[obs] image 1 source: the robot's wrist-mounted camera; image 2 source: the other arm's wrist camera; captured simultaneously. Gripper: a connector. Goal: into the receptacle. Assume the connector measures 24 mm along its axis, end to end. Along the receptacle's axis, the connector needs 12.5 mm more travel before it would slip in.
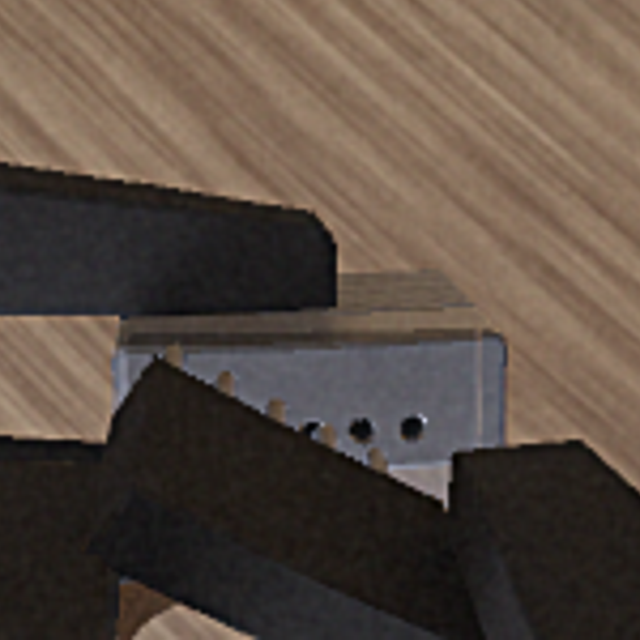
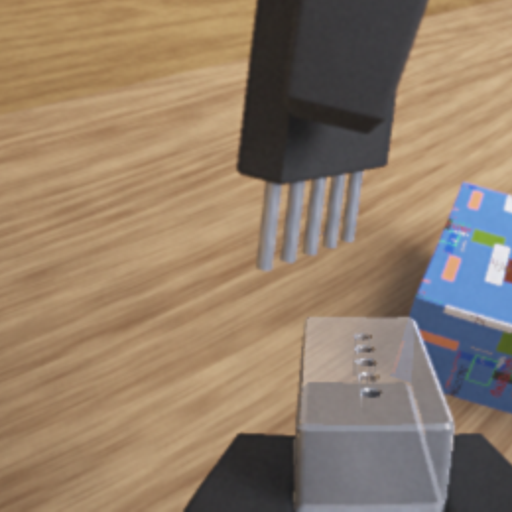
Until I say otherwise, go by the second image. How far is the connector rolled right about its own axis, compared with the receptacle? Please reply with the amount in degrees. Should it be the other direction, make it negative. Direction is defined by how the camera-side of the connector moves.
-31
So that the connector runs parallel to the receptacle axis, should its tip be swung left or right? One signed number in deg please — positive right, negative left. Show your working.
Tip at [309, 252]
10 mm back along its center line: [322, 146]
If it were straight, that would be at [312, 145]
The difference has a component of 11.0 px right
At about 11.14 px/mm, that's 11.0 / 11.14 = 1.0 mm
Its back end leans asin(1.0 / 10) = 6° that way, so its tip points left
Answer: +6
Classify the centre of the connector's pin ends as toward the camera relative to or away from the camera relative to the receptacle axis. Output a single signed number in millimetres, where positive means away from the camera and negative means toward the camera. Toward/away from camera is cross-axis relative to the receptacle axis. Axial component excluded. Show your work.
The second image: tip at [309, 252], receptacle at [366, 361]
The first image: tip at [275, 408], receptacle at [312, 433]
Let g be the gap along the axis, d the offset away from the second image's camera, and s the offset to the right in the second image
s ≈ -5.8 mm
In the second image it looks 9.8 mm out along the axis: 0.91 g + 0.41 d + 0.02 s = 9.8
In the first image it looks -1.7 mm across the axis (right is positive): 0.96 d - 0.29 s = -1.7
Solving: g = 12.5 mm, d = -3.5 mm
Answer: -3.5
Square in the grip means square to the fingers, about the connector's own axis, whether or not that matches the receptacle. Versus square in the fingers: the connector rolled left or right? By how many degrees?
left, 31 degrees
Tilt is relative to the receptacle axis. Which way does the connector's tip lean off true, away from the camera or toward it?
Away
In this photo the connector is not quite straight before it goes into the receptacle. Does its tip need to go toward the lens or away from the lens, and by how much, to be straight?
Toward the lens, 2°
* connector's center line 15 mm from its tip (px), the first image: [283, 519]
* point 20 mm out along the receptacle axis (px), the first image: [343, 540]
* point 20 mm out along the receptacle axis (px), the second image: [374, 169]
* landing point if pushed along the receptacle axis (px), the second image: [306, 374]
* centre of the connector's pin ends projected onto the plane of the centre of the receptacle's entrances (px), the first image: [263, 355]
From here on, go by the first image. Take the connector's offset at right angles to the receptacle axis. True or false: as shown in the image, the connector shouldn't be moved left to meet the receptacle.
True
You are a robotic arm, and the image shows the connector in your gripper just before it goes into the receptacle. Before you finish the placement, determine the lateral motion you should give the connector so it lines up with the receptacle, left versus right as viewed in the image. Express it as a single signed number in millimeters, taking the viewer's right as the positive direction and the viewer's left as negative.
+1.9 mm
